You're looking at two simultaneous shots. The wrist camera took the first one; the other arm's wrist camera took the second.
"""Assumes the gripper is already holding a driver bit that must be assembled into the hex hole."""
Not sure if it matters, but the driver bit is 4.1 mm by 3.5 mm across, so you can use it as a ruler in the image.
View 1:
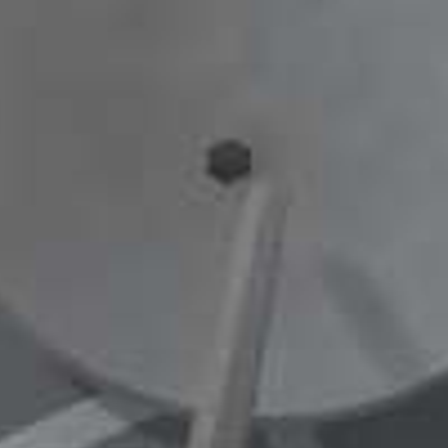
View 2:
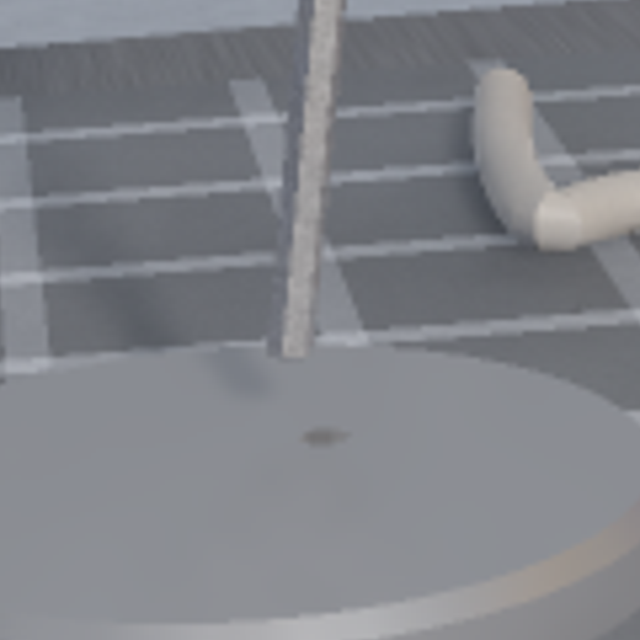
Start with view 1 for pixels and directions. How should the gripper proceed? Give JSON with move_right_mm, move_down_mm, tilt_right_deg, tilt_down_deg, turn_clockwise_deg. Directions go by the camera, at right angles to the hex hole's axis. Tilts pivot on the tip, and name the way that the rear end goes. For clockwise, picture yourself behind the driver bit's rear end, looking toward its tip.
{"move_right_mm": -3.4, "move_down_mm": -1.8, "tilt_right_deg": 7, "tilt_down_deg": -6, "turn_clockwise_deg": 1}
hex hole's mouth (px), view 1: [229, 162]
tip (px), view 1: [269, 194]
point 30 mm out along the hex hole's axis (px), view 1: [241, 237]
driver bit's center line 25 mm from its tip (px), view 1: [249, 294]
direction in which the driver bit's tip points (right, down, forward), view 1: [0.04, -0.30, 0.95]
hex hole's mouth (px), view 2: [324, 437]
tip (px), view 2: [289, 355]
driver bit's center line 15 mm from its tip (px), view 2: [305, 183]
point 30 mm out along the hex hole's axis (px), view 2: [305, 94]
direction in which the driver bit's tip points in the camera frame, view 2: [-0.09, 0.93, 0.36]
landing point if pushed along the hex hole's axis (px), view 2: [293, 428]
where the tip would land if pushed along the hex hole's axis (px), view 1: [265, 179]
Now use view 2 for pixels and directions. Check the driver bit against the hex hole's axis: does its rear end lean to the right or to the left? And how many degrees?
8° right
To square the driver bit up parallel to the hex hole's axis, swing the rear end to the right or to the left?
left
